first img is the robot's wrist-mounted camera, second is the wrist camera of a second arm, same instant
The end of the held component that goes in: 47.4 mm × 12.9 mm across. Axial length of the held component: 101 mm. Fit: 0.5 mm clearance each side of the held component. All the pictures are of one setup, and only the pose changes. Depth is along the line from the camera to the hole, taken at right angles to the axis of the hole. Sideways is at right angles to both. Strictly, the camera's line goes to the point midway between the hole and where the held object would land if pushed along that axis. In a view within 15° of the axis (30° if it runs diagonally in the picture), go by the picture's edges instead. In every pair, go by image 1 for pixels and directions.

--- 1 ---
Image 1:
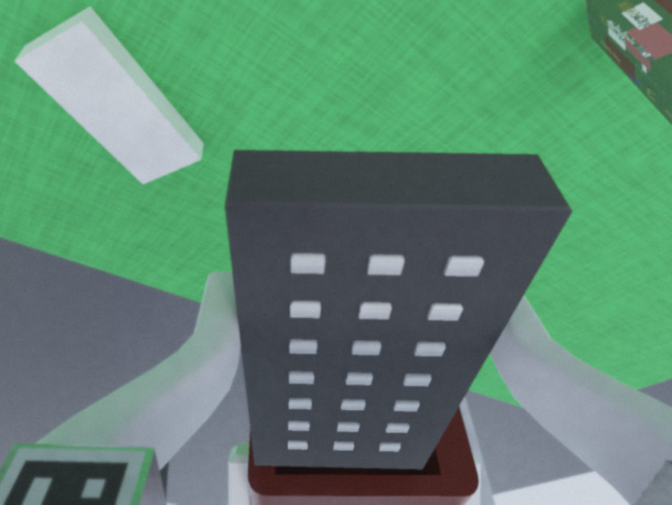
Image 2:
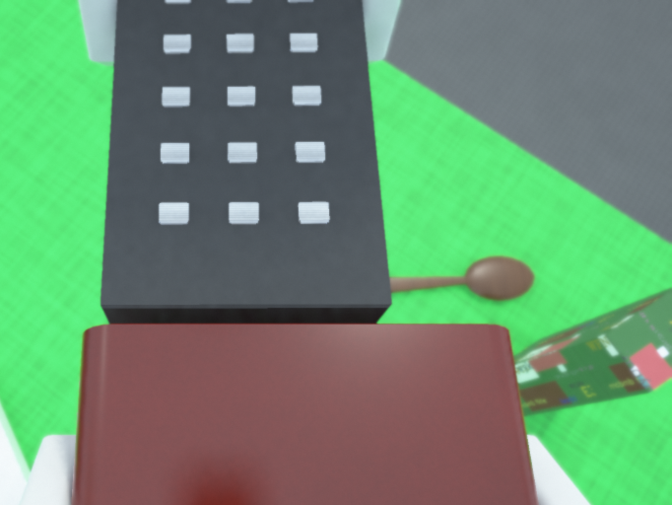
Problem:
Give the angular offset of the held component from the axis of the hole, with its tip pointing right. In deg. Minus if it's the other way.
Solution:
0
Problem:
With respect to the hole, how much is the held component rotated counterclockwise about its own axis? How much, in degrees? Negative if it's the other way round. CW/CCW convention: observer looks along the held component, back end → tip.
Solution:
-1

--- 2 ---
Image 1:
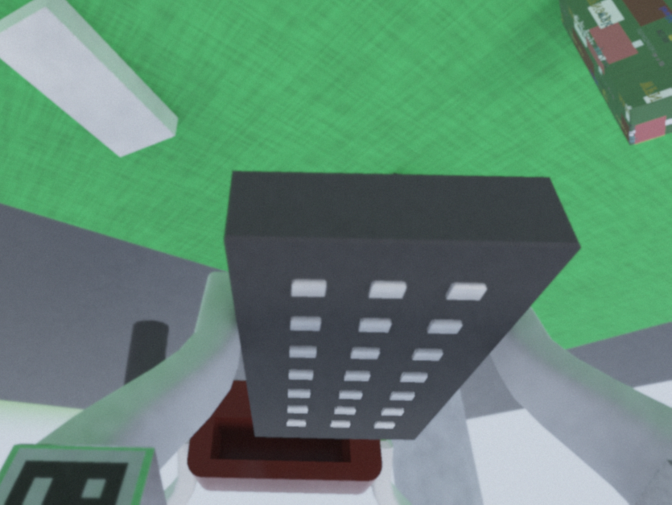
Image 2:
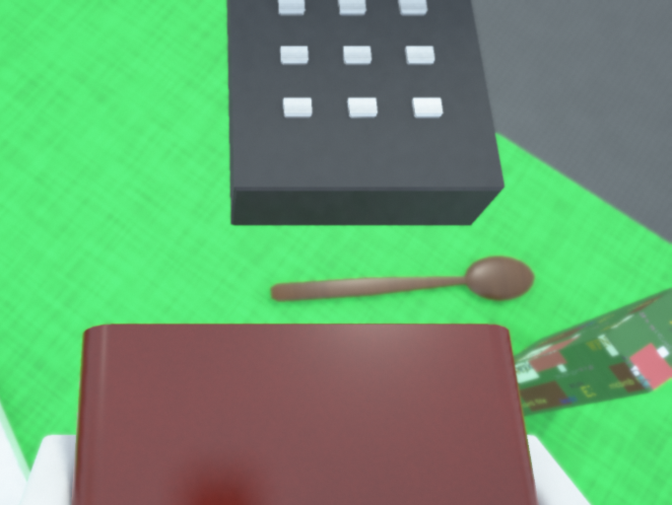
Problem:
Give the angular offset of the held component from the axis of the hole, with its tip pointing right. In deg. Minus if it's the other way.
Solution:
0
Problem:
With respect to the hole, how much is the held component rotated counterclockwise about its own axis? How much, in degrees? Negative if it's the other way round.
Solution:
0

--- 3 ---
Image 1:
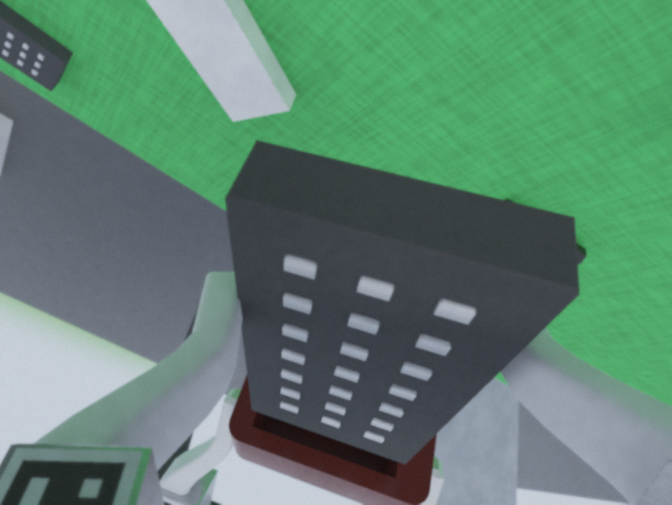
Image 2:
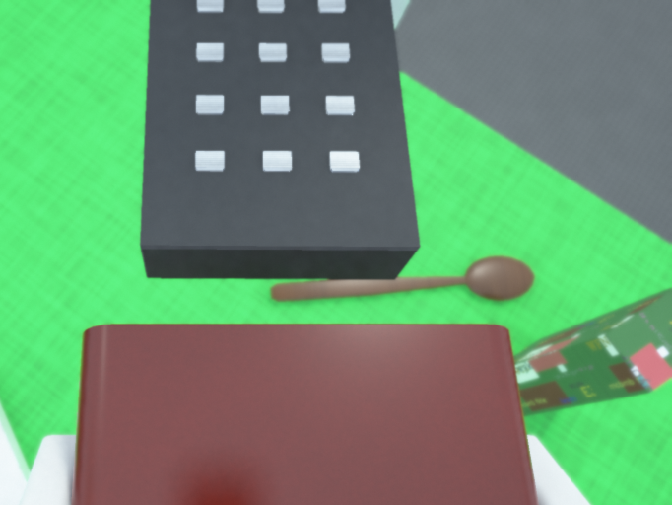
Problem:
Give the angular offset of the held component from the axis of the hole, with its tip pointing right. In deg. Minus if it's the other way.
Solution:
0
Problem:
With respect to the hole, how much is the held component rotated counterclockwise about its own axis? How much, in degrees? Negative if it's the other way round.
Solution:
0
